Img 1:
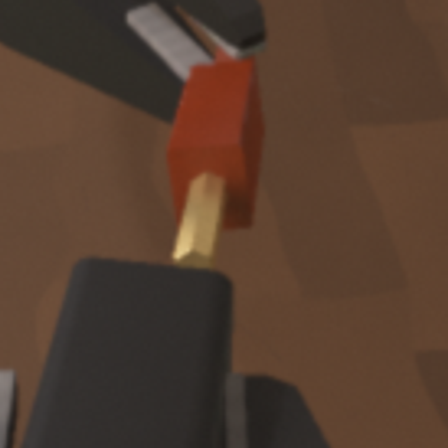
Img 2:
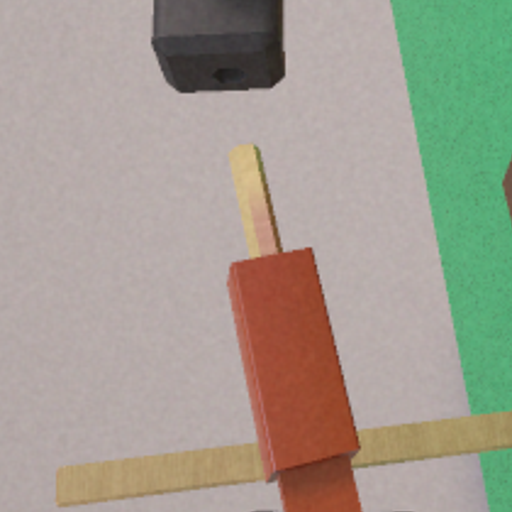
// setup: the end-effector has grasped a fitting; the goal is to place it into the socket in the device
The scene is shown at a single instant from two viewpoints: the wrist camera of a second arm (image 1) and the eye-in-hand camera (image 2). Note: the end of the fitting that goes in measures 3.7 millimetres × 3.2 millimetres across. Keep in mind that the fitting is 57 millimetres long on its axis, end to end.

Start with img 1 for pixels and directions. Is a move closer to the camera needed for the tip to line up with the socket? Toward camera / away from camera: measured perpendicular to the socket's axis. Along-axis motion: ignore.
Yes

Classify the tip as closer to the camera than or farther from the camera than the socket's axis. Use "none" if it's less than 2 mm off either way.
none

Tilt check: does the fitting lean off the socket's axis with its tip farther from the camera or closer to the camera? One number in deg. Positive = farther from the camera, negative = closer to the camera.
-12
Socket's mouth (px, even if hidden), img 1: (164, 329)
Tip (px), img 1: (193, 267)
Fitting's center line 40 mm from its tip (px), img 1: (231, 82)
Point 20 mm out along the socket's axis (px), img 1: (194, 171)
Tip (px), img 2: (243, 150)
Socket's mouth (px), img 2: (230, 75)
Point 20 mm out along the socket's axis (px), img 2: (227, 239)
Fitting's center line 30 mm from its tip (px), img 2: (301, 412)
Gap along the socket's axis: 9 mm
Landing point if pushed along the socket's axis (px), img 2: (244, 80)
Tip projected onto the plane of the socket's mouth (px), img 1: (180, 346)

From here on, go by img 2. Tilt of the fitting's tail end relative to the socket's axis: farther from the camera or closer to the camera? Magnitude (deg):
Closer, 2°

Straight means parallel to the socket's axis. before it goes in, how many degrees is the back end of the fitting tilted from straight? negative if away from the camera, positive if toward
+2°
